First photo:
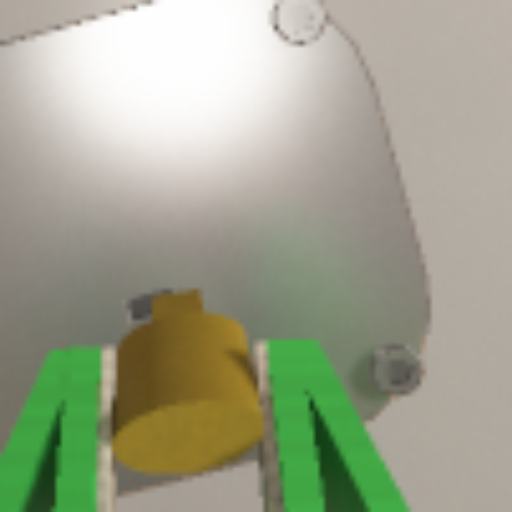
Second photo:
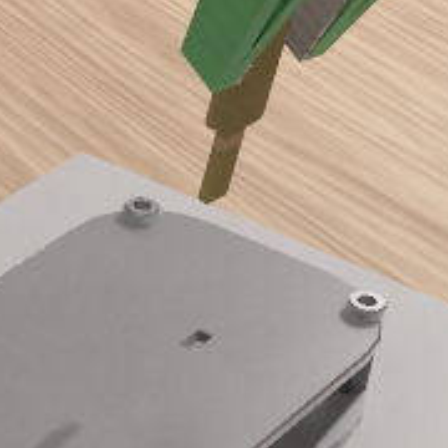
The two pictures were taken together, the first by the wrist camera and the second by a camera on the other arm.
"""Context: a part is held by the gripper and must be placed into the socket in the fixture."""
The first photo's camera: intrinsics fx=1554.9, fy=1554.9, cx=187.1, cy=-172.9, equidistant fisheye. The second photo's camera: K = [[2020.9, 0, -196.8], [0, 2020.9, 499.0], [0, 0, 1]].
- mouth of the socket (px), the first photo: (150, 305)
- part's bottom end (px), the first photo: (177, 300)
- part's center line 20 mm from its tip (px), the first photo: (183, 376)
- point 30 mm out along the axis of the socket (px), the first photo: (141, 373)
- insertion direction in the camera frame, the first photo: [0.00, 0.12, 0.99]
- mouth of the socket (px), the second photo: (196, 339)
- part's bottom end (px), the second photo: (212, 197)
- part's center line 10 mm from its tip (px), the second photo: (230, 131)
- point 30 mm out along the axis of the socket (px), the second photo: (229, 140)
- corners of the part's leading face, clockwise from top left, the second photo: (197, 199), (217, 188), (226, 194), (206, 205)
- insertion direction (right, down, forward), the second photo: [-0.01, 0.78, 0.63]
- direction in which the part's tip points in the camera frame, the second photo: [-0.10, 0.72, 0.68]
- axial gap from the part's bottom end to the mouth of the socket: 0.0190 m
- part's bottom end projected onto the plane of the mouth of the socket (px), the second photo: (192, 319)
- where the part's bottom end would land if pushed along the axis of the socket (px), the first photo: (179, 265)
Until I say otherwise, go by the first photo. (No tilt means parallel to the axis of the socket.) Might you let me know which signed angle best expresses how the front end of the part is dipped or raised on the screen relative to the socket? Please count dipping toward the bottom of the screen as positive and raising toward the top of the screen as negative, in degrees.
-6°
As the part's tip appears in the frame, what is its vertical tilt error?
Tip tilted up
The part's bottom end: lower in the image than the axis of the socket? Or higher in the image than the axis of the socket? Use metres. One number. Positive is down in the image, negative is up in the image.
-0.0040
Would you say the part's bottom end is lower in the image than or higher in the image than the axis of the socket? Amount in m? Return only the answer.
0.0040 m higher
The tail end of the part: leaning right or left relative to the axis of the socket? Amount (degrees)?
2° right
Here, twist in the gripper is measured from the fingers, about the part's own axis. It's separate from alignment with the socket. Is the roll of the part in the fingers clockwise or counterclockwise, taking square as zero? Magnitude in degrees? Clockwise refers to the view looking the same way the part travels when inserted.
8° counterclockwise
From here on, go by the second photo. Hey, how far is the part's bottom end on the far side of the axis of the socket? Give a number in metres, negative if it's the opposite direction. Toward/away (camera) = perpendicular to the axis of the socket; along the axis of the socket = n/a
0.0048
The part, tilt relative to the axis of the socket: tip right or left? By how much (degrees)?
6° left
